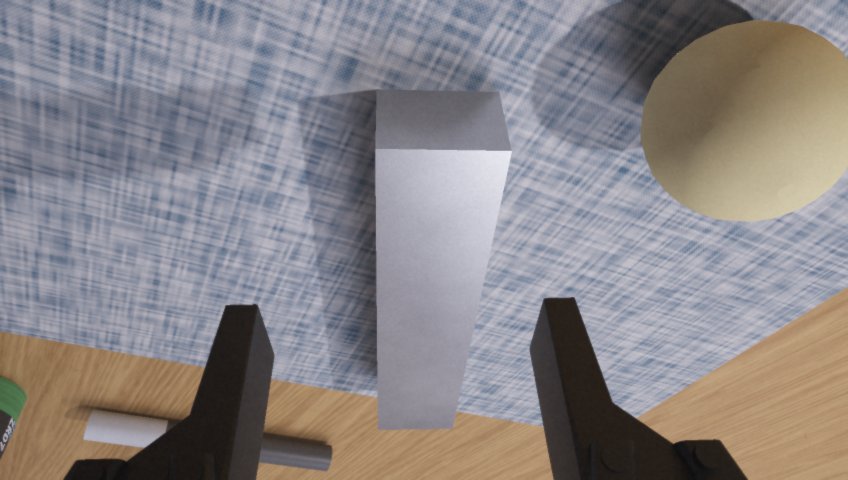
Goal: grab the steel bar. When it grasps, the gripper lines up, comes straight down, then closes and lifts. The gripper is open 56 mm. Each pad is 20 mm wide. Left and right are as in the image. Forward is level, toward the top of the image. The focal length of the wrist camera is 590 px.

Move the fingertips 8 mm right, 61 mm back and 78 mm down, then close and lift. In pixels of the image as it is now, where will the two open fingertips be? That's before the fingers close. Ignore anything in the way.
(350, 242) and (500, 239)

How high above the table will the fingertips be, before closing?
10 mm

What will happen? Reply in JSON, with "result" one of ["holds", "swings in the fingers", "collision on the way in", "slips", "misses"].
{"result": "swings in the fingers"}

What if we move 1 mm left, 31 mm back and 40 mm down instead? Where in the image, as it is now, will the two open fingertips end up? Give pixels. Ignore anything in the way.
(304, 274) and (495, 270)
